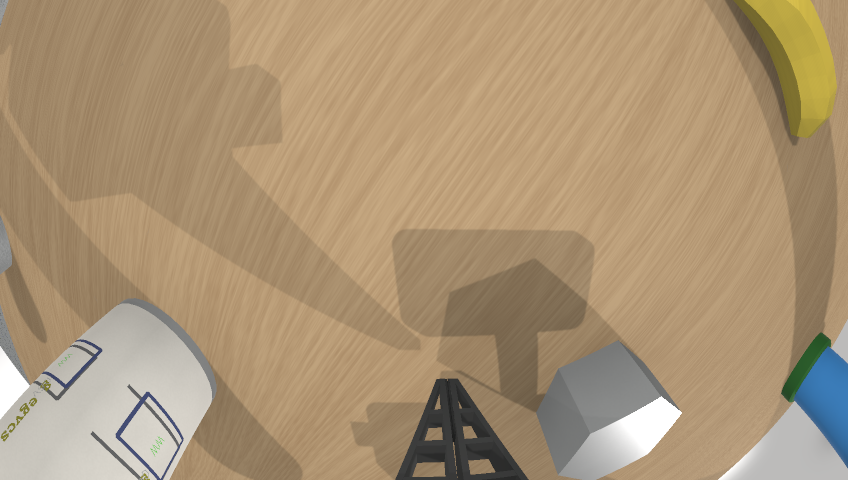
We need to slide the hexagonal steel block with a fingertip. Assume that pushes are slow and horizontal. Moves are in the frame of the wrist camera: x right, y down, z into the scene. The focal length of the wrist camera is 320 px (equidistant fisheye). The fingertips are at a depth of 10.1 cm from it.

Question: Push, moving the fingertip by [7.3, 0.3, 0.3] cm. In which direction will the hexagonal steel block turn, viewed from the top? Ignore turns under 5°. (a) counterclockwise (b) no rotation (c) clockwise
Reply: c

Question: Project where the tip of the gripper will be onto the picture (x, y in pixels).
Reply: [625, 368]

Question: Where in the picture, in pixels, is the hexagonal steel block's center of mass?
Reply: [607, 415]

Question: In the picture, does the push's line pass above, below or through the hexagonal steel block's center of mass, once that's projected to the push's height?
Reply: Above it
